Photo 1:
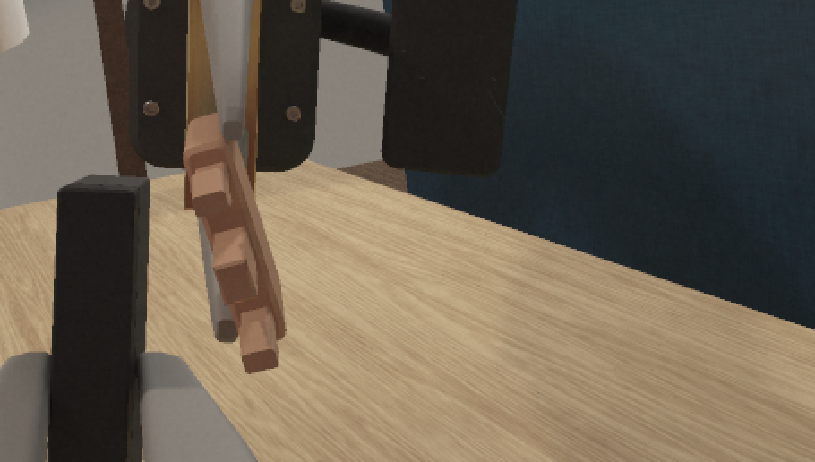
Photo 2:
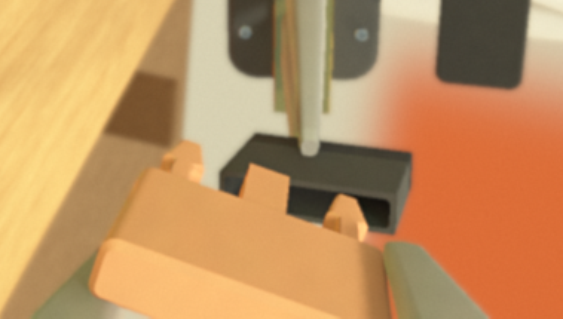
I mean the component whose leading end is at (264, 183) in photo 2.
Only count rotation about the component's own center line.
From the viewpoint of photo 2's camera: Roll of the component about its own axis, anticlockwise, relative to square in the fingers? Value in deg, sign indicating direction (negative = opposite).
-18

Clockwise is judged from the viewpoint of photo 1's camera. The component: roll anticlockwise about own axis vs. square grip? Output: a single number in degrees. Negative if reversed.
18

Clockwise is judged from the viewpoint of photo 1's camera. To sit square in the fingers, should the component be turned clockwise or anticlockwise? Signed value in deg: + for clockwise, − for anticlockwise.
18

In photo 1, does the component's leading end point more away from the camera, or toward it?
Toward

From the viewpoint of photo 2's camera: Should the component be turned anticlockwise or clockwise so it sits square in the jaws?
Anticlockwise
